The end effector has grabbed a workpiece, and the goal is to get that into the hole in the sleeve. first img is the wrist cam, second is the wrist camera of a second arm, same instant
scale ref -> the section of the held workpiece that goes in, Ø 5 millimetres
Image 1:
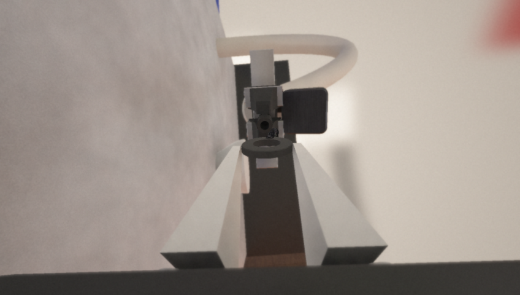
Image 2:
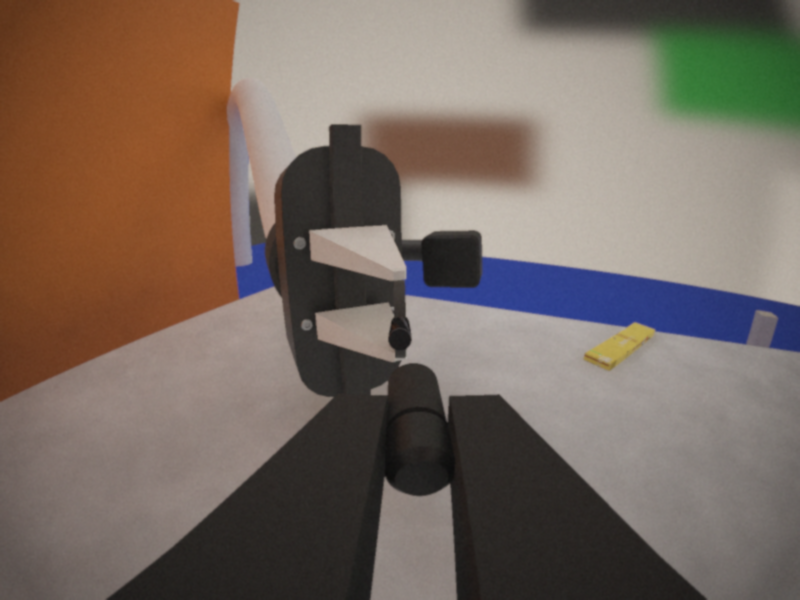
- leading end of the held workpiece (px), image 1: (274, 132)
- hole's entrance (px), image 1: (264, 125)
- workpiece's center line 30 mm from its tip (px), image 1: (265, 149)
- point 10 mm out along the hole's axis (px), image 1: (264, 129)
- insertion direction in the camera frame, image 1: [0.02, -0.31, 0.95]
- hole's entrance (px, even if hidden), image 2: (412, 385)
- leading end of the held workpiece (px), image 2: (399, 339)
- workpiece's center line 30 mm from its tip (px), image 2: (400, 316)
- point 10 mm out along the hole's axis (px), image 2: (410, 361)
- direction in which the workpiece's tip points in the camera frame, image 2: [-0.01, 0.09, -1.00]
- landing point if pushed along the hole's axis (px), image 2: (400, 359)
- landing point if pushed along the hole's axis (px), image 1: (274, 128)

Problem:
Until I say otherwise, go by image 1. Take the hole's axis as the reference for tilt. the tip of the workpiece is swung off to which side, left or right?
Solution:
right

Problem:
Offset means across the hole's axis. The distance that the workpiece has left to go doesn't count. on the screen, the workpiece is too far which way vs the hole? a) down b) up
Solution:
a

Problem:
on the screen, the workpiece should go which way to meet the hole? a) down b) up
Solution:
b
